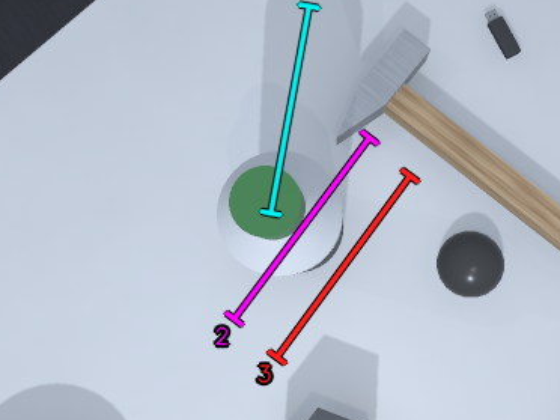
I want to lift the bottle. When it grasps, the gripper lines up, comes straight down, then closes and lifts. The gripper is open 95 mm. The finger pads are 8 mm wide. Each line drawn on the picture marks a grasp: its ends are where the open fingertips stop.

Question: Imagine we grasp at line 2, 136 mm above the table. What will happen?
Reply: It slips out as the fingers close.
